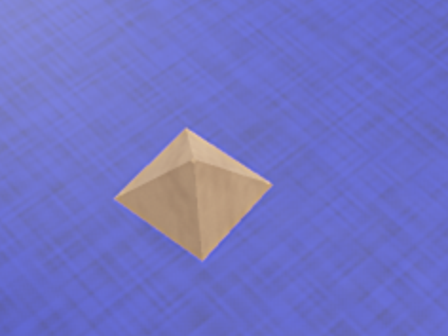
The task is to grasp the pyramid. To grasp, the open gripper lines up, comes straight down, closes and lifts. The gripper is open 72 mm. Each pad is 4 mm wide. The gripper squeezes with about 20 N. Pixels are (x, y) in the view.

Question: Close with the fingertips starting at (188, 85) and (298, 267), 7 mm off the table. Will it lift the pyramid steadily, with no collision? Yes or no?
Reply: No
